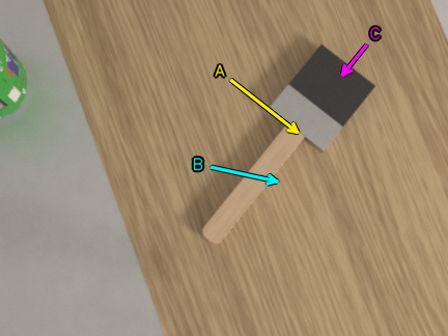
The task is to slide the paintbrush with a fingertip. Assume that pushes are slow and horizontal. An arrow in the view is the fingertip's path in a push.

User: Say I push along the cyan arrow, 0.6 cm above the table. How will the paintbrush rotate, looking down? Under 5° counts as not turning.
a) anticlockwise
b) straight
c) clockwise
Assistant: a

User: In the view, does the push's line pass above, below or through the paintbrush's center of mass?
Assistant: Below it

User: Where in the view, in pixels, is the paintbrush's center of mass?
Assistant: (296, 130)

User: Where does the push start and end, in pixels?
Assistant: From (211, 167) to (276, 181)
